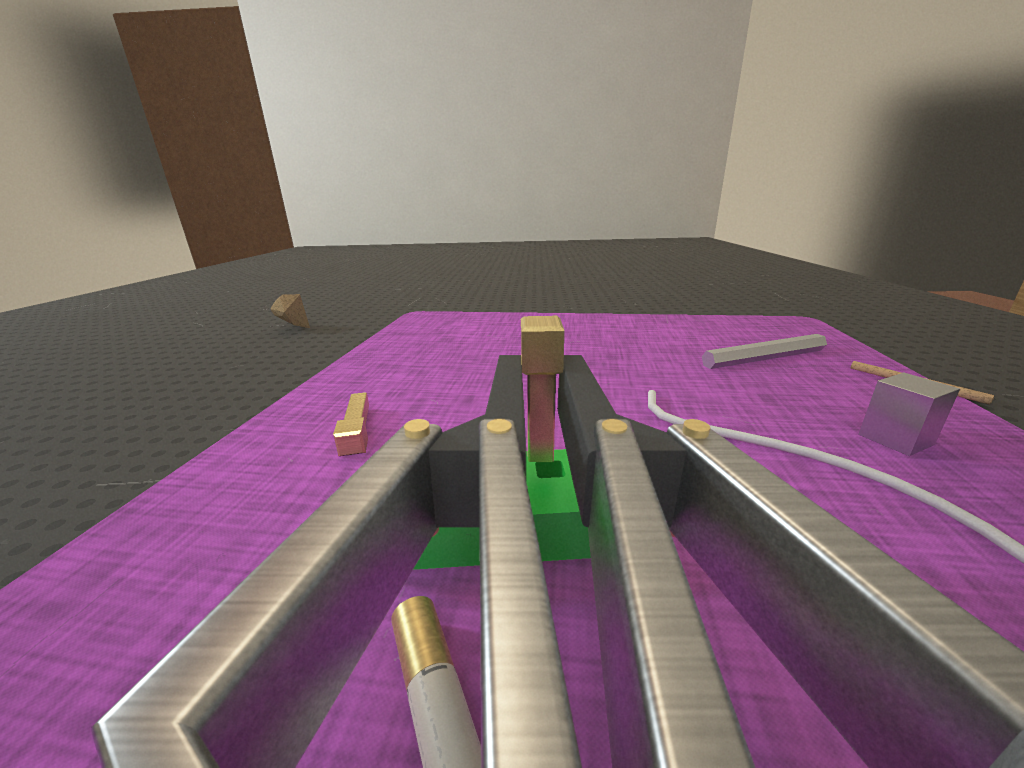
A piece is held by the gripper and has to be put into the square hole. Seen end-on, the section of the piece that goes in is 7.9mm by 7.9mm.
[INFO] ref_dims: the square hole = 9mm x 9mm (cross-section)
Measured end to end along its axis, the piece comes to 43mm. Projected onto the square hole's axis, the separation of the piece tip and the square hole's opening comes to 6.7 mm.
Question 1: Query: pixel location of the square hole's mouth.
(549, 469)
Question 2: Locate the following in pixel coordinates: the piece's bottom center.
(540, 454)
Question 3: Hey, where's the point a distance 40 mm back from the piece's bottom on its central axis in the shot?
(541, 332)
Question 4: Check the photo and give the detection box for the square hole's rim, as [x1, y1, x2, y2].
[534, 460, 566, 478]
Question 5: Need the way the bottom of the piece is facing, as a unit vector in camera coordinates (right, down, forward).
[0.02, 0.90, 0.44]
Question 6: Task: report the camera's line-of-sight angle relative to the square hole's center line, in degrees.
54°
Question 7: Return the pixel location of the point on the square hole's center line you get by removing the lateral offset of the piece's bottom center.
(550, 451)
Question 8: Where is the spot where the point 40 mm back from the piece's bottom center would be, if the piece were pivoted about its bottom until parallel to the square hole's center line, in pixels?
(540, 330)
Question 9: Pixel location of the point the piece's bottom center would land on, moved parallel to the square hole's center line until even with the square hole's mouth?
(540, 472)
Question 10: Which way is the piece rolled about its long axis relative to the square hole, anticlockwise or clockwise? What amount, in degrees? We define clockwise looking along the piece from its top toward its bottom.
Clockwise, 3°
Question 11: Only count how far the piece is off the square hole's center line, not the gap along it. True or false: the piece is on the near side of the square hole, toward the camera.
True
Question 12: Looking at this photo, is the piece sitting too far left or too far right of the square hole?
It's sitting too far left.
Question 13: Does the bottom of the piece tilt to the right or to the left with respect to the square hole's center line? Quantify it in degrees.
0°
